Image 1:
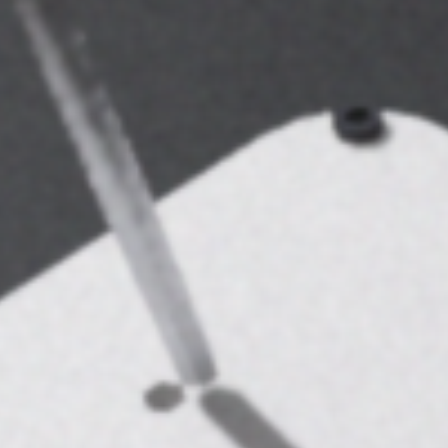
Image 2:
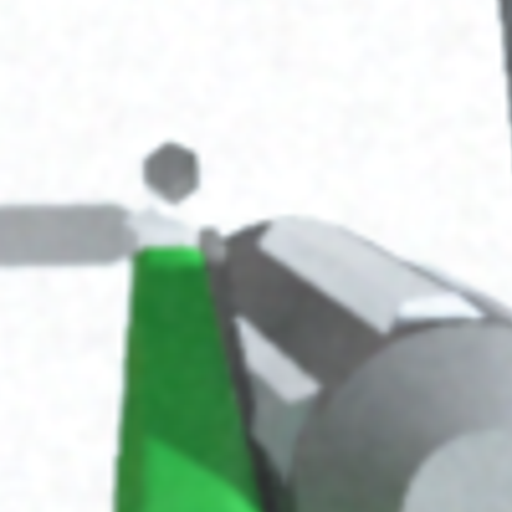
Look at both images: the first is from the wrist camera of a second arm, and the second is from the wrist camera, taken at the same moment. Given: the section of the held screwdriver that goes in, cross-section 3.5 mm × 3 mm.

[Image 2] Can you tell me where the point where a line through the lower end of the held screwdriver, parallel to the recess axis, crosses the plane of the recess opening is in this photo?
(147, 229)
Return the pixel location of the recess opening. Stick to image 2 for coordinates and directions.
(171, 173)
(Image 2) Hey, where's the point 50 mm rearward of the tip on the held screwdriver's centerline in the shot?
(270, 338)
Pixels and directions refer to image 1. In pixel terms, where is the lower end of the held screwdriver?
(200, 373)
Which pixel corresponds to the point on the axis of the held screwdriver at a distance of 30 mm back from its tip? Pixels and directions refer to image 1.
(81, 98)
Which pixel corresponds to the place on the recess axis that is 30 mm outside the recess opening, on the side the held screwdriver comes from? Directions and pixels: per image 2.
(253, 315)
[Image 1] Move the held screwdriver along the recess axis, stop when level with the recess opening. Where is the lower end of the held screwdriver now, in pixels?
(203, 388)
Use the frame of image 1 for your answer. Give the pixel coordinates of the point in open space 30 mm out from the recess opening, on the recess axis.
(87, 91)
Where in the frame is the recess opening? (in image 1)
(164, 397)
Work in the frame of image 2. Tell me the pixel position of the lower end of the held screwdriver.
(151, 237)
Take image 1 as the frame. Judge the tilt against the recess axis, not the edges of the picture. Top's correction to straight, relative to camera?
5° away from the camera.
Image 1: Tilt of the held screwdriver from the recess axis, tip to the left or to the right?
Right
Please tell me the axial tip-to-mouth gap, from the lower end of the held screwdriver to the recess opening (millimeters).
2 mm
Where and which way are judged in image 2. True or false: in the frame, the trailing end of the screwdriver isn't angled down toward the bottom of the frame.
True
